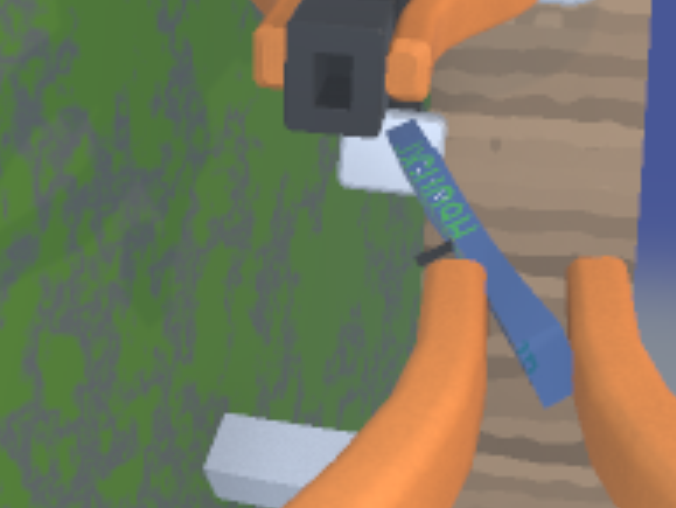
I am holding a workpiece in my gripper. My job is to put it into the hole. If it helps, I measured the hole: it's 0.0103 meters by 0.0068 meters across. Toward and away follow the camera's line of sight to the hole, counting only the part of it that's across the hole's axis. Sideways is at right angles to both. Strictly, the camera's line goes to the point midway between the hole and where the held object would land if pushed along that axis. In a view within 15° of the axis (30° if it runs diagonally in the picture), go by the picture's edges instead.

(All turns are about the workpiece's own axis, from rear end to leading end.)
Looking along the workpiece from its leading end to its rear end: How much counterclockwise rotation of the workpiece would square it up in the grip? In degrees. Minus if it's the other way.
18
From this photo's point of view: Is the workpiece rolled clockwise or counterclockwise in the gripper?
Counterclockwise
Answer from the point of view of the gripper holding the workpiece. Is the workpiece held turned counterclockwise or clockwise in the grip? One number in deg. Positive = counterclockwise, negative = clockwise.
18
